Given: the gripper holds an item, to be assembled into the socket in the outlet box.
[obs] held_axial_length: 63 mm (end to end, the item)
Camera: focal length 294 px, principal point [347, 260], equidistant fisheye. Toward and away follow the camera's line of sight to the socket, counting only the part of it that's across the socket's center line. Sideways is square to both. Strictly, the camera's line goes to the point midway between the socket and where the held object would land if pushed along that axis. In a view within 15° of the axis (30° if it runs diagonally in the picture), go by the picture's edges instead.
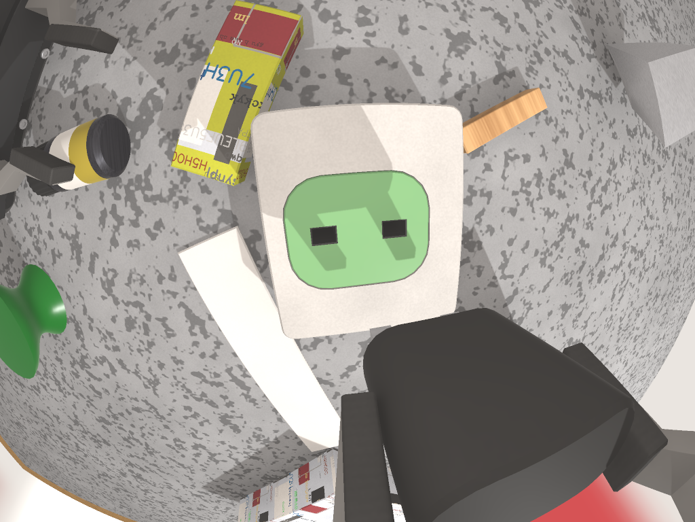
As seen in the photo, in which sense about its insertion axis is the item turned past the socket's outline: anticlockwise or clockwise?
anticlockwise
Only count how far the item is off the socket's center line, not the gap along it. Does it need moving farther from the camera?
No.
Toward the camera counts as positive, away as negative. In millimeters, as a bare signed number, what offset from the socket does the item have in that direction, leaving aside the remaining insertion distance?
-29.2
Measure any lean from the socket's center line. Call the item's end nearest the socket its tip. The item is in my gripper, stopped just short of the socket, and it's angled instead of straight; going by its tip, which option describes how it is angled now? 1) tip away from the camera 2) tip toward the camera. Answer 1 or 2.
1
